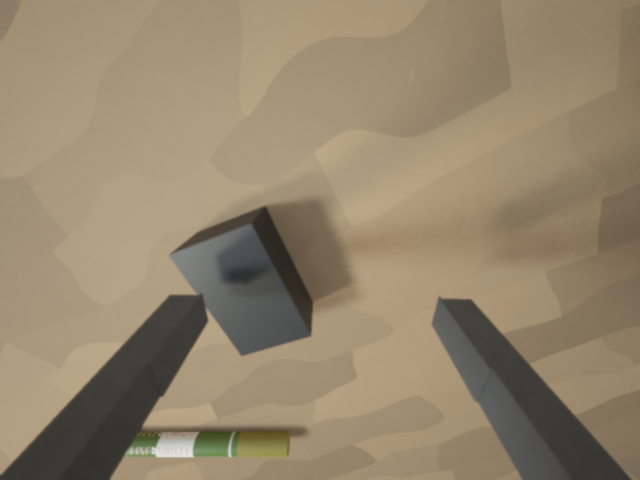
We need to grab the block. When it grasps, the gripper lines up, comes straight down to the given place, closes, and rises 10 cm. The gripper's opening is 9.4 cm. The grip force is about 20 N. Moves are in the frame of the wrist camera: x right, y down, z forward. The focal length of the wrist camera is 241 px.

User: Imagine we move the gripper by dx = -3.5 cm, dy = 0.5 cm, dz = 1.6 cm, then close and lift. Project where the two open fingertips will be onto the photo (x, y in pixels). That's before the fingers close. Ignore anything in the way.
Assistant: [148, 308] and [345, 311]

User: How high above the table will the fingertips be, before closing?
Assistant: 2.9 cm

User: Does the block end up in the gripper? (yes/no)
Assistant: no

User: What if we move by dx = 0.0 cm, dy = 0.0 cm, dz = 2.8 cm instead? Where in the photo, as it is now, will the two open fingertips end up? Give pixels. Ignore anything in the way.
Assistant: [231, 292] and [408, 294]

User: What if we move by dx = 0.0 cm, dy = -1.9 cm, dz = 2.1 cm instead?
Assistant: [226, 256] and [414, 259]
